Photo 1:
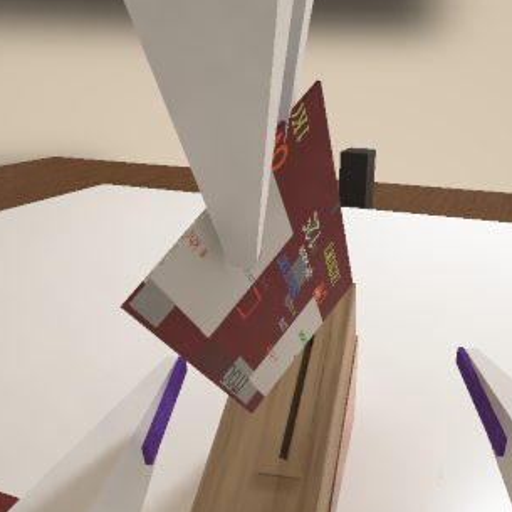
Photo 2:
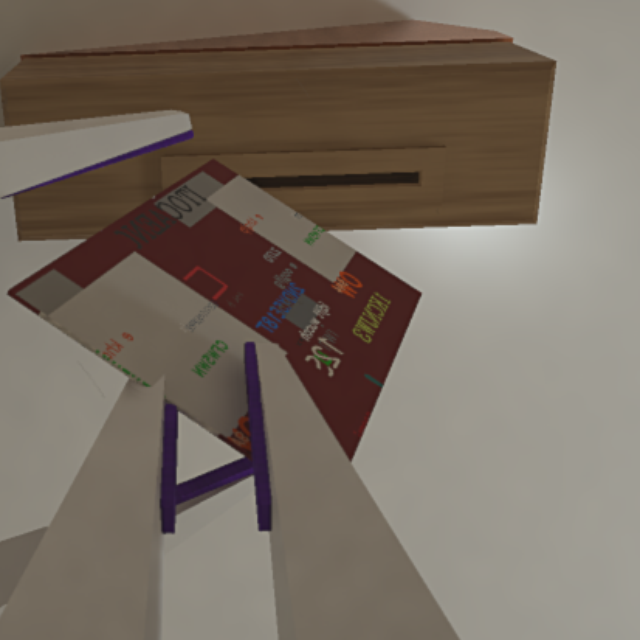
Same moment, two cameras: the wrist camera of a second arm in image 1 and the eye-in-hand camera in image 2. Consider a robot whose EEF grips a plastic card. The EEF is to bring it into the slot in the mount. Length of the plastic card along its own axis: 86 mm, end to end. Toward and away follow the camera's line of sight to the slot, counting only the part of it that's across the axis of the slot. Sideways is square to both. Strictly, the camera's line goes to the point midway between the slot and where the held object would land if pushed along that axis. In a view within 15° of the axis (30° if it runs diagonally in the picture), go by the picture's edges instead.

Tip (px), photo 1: (302, 346)
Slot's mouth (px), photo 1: (298, 388)
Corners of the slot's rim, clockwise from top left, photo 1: (308, 329), (315, 329), (286, 458), (278, 457)
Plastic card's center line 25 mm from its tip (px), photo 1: (288, 317)
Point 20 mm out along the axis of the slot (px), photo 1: (293, 353)
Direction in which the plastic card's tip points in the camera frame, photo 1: [0.14, 0.33, 0.94]
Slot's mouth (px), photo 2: (302, 181)
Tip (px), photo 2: (315, 226)
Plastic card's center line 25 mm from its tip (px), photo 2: (284, 262)
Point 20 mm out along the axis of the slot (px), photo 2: (312, 206)
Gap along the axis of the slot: 24.0 mm
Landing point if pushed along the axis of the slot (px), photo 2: (303, 195)
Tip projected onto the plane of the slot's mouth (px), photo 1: (307, 388)
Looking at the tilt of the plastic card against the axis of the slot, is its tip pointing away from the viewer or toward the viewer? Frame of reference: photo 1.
Away
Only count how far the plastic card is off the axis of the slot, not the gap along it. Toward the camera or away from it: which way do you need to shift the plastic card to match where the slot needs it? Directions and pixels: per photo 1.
Away
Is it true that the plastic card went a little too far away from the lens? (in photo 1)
No
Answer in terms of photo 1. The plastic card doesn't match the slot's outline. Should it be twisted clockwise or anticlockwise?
anticlockwise
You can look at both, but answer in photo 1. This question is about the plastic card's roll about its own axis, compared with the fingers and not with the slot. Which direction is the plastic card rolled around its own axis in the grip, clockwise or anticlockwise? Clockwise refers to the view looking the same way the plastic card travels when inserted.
Clockwise
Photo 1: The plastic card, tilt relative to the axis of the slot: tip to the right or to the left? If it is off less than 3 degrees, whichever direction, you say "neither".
Right
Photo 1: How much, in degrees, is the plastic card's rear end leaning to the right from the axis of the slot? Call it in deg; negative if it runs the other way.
-7
